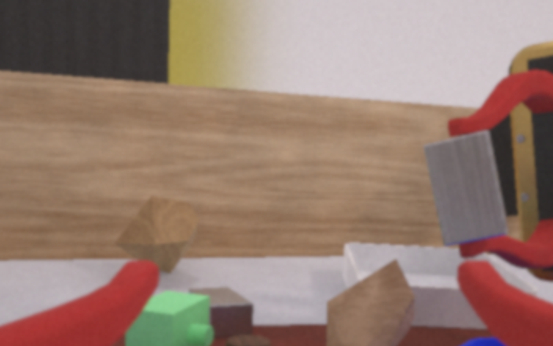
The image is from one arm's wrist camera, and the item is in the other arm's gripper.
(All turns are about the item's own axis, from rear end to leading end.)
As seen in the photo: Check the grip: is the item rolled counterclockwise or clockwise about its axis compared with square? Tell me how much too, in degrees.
counterclockwise, 6°
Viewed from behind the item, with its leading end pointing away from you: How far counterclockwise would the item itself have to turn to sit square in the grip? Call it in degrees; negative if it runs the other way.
6
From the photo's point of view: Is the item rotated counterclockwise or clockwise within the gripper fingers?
counterclockwise
